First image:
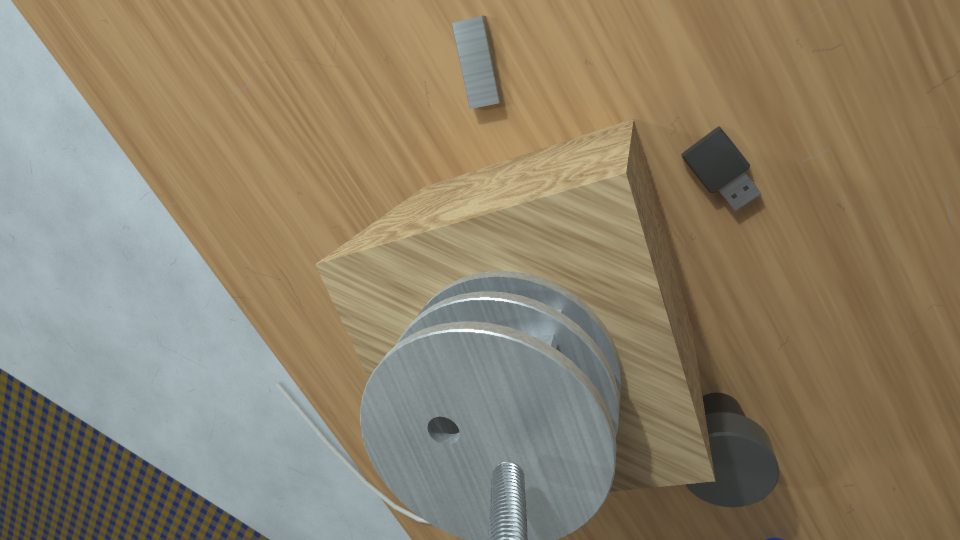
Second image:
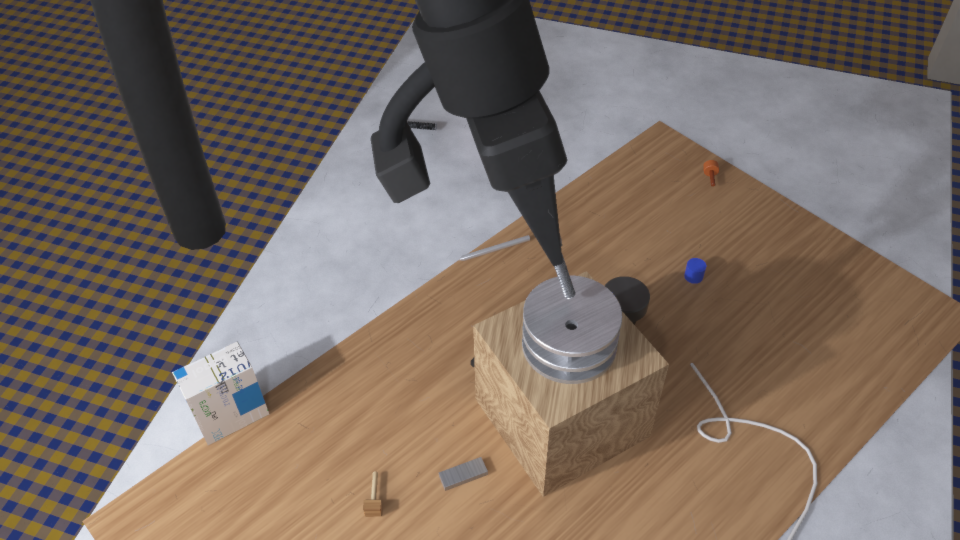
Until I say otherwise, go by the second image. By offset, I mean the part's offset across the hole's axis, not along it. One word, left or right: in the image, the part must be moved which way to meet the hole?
right
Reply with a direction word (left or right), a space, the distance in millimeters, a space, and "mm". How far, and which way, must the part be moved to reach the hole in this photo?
right 3.0 mm
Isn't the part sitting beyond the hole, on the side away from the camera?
Yes
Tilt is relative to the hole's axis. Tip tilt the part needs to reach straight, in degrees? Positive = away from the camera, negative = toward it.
+6°
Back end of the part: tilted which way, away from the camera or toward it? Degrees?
Away from the camera, 6°
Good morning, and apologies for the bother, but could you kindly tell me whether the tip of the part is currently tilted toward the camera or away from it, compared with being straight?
Toward
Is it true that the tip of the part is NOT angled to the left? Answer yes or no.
yes
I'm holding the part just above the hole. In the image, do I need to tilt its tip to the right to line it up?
No
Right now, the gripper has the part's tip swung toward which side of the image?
Right
